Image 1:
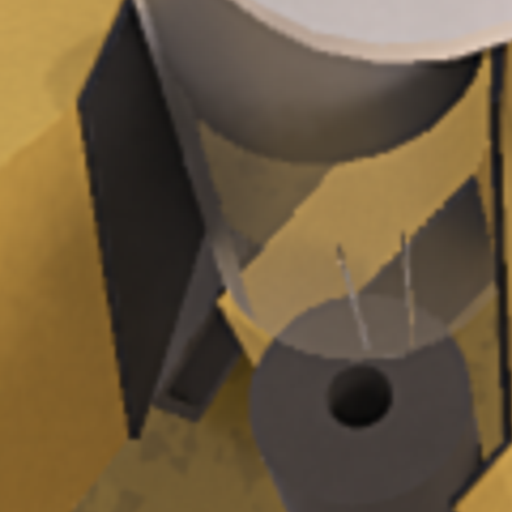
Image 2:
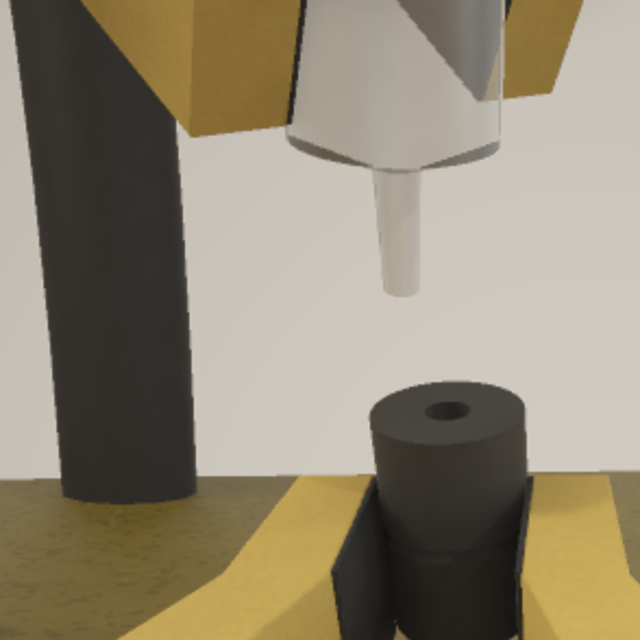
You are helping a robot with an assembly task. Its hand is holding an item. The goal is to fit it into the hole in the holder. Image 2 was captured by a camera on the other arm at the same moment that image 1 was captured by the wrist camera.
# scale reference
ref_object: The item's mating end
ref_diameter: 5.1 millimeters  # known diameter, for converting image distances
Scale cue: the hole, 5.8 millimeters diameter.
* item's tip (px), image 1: [389, 336]
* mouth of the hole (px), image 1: [359, 396]
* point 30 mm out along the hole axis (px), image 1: [314, 246]
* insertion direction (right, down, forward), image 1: [0.03, 0.51, 0.86]
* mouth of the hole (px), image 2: [447, 410]
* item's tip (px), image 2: [401, 289]
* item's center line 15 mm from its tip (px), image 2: [396, 152]
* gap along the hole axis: 15.7 mm
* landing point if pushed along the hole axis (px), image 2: [414, 417]
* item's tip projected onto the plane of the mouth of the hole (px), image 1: [406, 407]
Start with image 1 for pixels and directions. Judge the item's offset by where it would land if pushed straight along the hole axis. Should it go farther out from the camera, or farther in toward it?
Farther out from the camera, 2.2 mm.
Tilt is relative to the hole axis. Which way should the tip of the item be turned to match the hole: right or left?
Right
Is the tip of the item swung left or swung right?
It's swung left.
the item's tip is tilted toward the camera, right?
yes
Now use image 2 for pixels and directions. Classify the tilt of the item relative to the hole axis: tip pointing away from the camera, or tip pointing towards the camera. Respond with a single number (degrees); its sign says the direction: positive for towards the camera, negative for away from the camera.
-5
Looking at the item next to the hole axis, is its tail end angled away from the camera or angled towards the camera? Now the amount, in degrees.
5 degrees towards
